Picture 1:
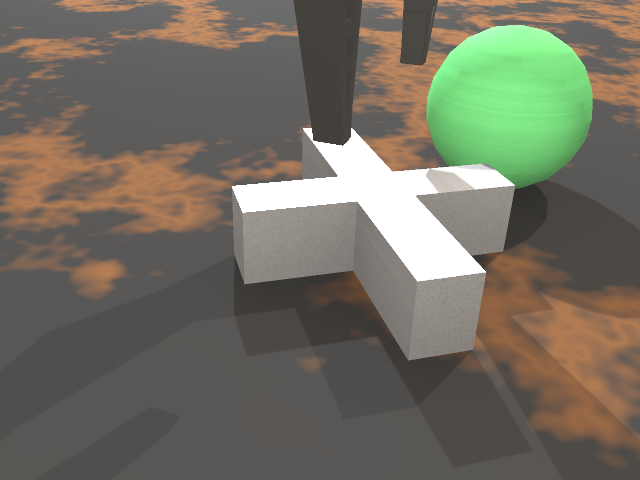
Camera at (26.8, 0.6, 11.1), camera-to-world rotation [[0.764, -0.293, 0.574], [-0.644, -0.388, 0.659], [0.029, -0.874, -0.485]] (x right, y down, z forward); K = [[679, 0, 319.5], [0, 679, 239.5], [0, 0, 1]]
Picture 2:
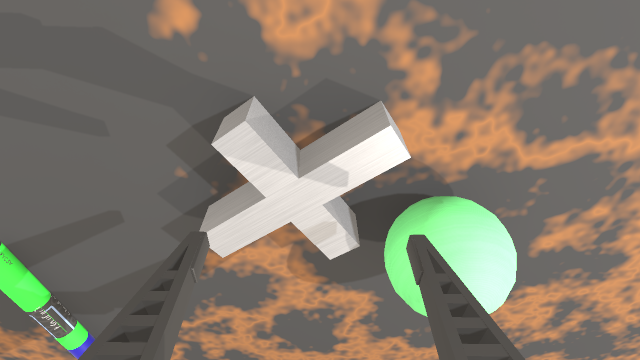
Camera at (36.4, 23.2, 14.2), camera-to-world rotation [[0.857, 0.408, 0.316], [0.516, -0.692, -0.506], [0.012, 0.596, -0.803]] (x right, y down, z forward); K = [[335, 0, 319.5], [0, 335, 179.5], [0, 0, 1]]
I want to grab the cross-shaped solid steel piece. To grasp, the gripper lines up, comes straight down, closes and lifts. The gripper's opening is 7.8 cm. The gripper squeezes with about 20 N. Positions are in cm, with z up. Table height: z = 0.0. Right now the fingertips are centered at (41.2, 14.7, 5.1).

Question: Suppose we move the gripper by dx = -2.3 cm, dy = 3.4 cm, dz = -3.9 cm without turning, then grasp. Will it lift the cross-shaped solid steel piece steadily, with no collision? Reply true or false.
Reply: false

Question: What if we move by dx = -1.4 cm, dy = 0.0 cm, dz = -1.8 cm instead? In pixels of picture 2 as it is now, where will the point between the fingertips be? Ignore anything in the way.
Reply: (281, 197)

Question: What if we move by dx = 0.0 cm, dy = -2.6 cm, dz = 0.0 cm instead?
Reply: (279, 276)

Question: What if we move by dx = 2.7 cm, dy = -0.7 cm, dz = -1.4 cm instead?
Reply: (352, 247)

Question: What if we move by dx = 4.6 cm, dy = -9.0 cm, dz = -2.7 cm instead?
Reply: (301, 318)

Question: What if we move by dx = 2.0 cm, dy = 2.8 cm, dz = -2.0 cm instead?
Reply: (384, 180)

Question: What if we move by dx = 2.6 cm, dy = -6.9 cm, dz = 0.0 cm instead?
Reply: (286, 337)

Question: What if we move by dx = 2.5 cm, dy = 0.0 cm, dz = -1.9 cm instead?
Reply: (356, 229)

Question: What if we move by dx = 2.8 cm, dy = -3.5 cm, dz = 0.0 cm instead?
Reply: (324, 305)
